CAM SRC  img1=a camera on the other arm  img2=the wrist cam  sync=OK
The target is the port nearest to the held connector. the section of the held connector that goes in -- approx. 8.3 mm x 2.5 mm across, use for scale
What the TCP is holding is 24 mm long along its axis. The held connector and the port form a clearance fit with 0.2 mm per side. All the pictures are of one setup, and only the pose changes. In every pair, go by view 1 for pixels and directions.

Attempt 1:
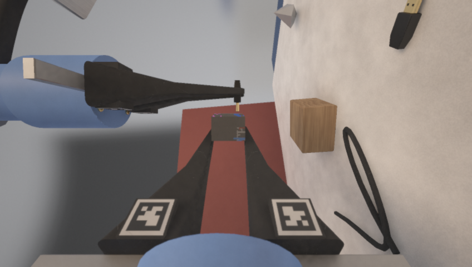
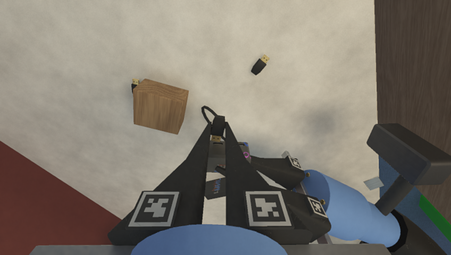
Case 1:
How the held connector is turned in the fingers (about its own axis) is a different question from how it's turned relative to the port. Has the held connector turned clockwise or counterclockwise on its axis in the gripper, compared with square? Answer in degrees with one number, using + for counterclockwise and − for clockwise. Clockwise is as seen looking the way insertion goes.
0
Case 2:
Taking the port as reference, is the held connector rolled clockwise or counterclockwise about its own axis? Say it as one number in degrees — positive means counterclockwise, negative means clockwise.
0
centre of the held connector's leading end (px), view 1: (237, 110)
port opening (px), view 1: (236, 113)

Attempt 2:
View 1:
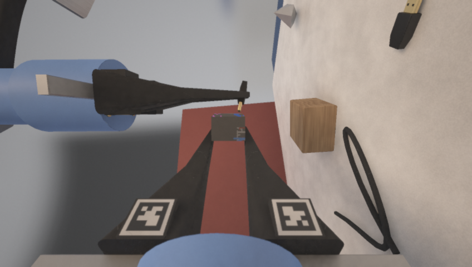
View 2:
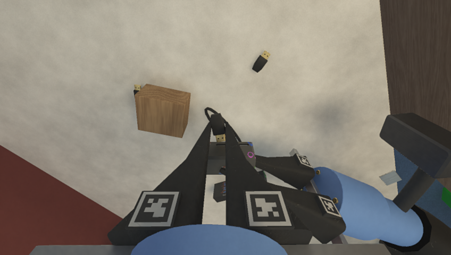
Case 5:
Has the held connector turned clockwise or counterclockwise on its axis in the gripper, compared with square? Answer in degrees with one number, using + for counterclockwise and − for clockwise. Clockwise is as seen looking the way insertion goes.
-4
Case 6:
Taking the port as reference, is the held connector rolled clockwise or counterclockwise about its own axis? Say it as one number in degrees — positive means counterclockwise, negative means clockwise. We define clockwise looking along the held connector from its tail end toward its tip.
-3
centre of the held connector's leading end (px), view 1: (239, 111)
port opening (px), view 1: (236, 113)

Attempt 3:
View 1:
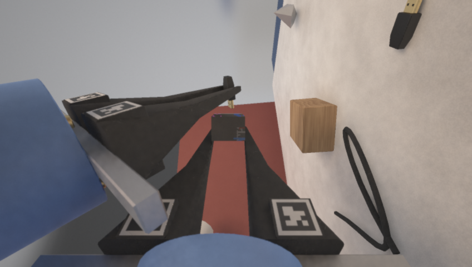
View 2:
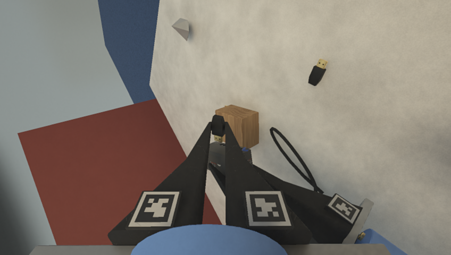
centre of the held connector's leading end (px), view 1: (231, 107)
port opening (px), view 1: (236, 113)

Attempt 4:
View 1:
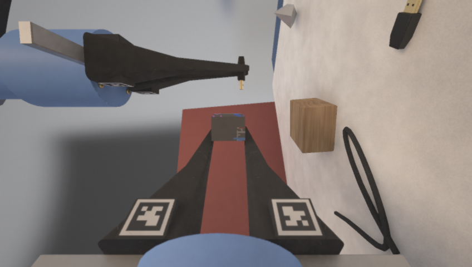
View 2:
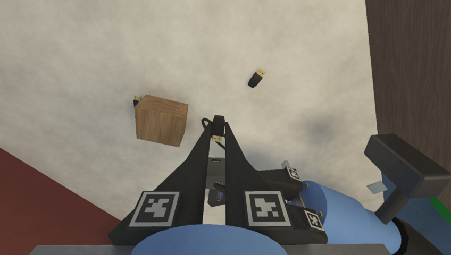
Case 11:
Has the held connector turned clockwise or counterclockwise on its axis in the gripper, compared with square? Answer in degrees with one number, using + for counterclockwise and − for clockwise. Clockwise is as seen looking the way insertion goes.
-5
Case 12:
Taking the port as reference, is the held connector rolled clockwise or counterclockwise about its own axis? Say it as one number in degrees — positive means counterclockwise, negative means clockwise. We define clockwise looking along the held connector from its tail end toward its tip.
-5
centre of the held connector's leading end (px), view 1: (241, 89)
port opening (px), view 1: (236, 113)
